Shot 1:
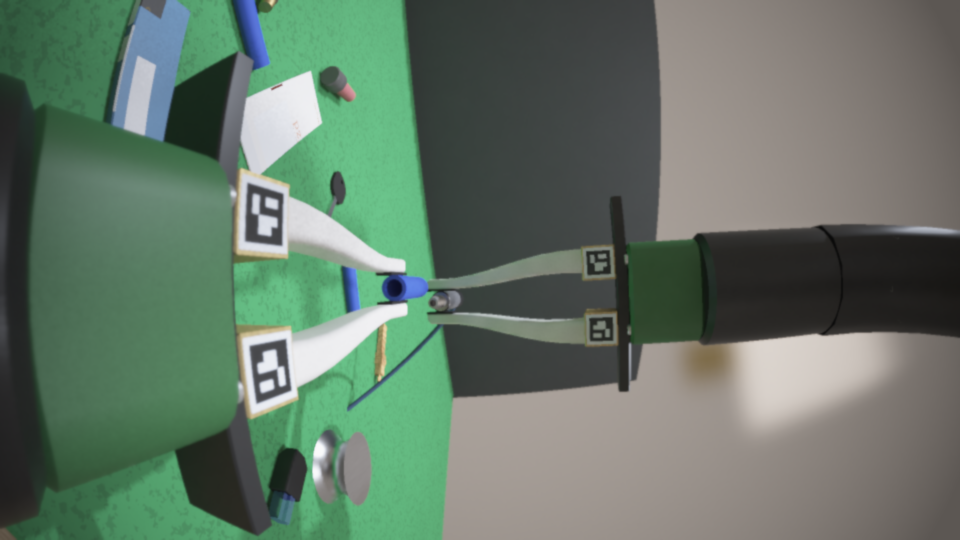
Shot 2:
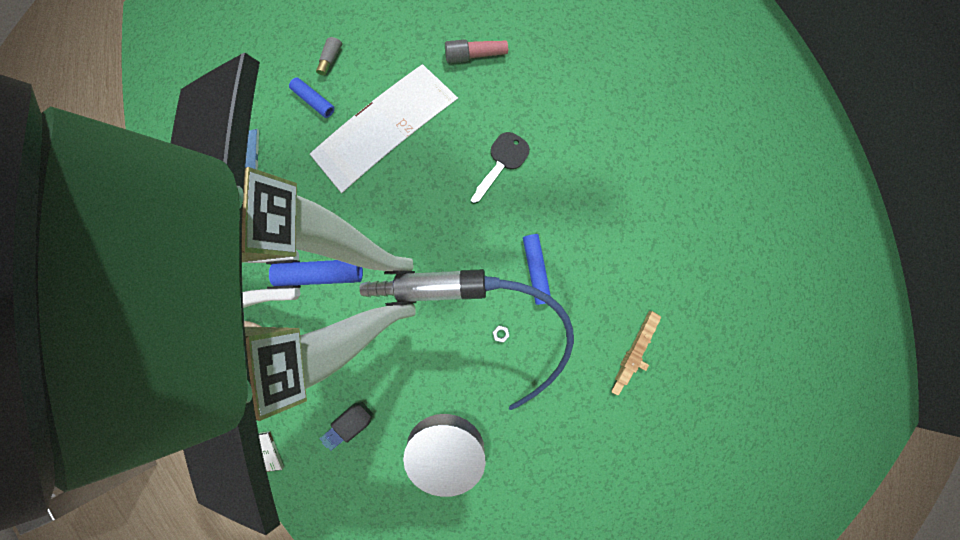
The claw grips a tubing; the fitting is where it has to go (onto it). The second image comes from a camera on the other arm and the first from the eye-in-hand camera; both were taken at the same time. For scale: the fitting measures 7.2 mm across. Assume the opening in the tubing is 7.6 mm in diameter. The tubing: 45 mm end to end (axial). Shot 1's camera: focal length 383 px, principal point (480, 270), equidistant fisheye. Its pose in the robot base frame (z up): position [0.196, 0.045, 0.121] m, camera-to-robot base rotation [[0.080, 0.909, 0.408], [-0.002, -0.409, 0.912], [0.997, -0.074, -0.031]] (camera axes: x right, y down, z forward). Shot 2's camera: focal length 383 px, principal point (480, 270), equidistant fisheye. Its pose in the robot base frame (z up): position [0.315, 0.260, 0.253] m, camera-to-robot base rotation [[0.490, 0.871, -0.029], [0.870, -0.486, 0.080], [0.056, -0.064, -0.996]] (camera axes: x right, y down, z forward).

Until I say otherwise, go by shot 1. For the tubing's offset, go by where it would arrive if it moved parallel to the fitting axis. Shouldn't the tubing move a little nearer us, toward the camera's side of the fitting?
Yes
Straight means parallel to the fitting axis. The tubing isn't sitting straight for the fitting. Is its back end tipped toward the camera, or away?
Toward
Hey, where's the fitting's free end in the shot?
(433, 303)
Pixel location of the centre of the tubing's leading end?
(418, 287)
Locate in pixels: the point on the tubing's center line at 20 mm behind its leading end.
(408, 287)
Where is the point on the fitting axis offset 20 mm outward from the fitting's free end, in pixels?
(421, 305)
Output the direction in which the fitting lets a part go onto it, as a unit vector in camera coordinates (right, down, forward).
[0.15, 0.03, 0.99]
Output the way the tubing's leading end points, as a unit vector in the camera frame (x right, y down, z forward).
[0.06, 0.04, 1.00]
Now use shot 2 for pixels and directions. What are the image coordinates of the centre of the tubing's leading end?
(359, 270)
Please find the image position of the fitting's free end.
(361, 289)
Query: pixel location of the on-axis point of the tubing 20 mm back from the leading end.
(320, 272)
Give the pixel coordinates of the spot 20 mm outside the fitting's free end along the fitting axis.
(321, 291)
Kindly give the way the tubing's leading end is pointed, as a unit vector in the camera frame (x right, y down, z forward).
[1.00, -0.05, 0.03]
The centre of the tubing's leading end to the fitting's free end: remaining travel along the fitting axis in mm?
3.2 mm
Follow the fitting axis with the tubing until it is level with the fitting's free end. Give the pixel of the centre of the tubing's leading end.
(366, 270)
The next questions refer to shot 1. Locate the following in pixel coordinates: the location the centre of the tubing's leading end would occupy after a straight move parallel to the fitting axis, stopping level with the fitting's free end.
(419, 287)
